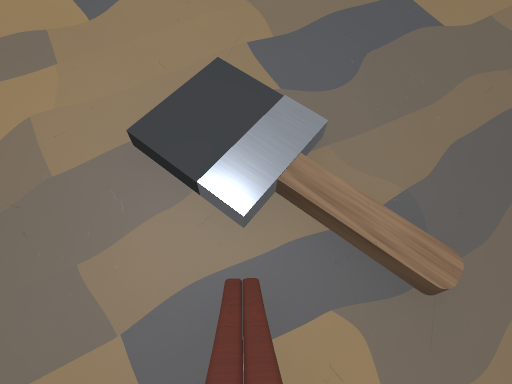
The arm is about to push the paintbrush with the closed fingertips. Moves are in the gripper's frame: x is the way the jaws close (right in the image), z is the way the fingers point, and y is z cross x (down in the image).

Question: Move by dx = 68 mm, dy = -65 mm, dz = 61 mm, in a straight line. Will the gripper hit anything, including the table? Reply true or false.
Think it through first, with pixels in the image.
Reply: Path of the gripper's tip: (242, 290) to (379, 94)
Height above the table: 5 mm to 21 mm
After 43 mm, a finger hits the paintbrush at (314, 203).
Answer: true

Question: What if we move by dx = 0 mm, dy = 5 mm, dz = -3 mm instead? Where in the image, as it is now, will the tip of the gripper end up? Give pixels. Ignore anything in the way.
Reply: (242, 305)

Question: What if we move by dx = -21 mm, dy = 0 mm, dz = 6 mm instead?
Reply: (190, 281)

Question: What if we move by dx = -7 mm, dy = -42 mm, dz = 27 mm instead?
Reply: (223, 166)
